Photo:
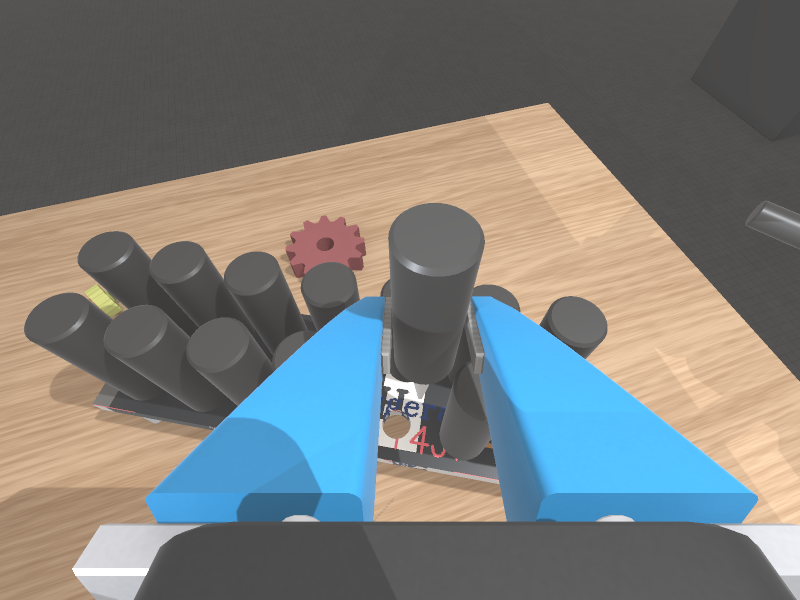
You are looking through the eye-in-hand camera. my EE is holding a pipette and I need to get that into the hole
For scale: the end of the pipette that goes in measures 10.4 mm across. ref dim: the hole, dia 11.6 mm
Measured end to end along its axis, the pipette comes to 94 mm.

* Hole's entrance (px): [396, 424]
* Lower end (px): [420, 396]
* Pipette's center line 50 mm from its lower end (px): [426, 338]
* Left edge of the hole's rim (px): [382, 423]
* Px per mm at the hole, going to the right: 2.4
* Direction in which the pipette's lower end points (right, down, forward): [-0.01, 0.55, 0.83]
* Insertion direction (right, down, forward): [0.00, 0.55, 0.84]
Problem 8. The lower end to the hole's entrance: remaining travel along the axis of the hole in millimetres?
Hard to tell from nearly end-on: probably 5 to 23 mm. A look from the side would settle it.
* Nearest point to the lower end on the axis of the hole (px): [395, 413]
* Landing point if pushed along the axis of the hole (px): [419, 408]
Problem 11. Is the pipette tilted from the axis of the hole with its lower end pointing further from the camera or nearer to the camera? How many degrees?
0 degrees
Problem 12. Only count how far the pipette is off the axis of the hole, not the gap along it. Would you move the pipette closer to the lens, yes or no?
Yes
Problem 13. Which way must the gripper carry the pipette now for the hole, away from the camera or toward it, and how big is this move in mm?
Toward the camera, 7 mm.
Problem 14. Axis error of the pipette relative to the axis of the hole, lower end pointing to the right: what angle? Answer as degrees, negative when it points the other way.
0
